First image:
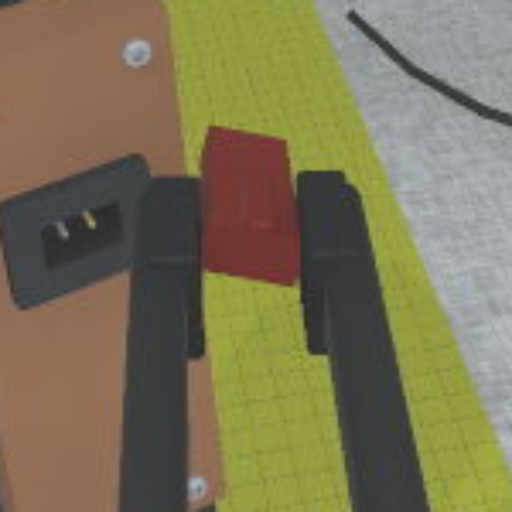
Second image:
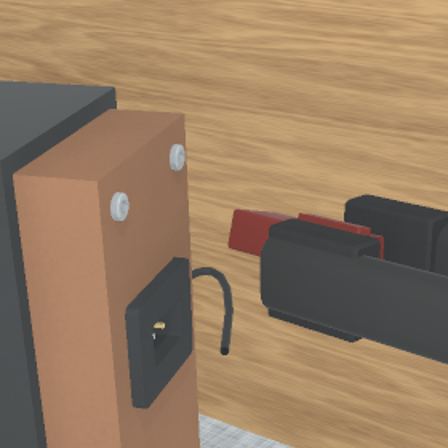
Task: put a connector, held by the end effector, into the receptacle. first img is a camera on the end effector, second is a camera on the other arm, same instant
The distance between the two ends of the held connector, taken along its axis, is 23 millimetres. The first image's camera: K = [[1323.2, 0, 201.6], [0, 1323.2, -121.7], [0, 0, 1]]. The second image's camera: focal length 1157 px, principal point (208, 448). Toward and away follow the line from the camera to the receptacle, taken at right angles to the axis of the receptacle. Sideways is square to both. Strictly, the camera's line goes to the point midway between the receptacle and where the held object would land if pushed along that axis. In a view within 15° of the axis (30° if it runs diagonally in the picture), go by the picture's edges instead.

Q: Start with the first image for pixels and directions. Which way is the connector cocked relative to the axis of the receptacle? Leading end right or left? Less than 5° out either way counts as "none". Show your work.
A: Leading end at (242, 151)
20 mm back along its center line: (250, 238)
If it were straight, that would be at (315, 227)
The difference has a component of 57.8 px left
At about 7.91 px/mm, that's 57.8 / 7.91 = 7.3 mm
Its rear end leans asin(7.3 / 20) = 21° that way, so its leading end points right
Final answer: Right
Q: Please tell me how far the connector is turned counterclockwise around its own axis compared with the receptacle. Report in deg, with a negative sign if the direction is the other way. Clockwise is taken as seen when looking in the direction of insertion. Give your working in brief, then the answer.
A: Across its leading end, its midline runs from (203, 143) to (282, 158)
Matched to the receptacle, that would run from (202, 155) to (283, 147)
So it's rolled about 19° clockwise
Final answer: -19
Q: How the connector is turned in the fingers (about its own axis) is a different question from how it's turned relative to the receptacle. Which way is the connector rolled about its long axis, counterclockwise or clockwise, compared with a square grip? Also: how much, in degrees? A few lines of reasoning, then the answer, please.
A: Across its leading end, its midline runs from (203, 143) to (282, 158)
Square in the fingers, that would run from (202, 152) to (283, 149)
So it's rolled about 15° clockwise
Final answer: 15° clockwise
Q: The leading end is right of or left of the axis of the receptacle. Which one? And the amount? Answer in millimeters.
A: 24.8 mm right
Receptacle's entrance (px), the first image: (83, 235)
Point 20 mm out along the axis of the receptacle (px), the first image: (139, 320)
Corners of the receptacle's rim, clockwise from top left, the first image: (39, 229), (118, 200), (124, 241), (47, 271)
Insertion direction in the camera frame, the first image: [-0.44, -0.32, 0.84]
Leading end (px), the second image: (251, 229)
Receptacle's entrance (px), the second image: (167, 332)
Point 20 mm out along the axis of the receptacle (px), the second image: (286, 346)
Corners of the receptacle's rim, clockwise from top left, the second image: (179, 296), (181, 336), (155, 368), (152, 327)
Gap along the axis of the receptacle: 7.3 mm
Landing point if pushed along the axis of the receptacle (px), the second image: (211, 226)
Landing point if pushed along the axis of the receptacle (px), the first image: (219, 126)
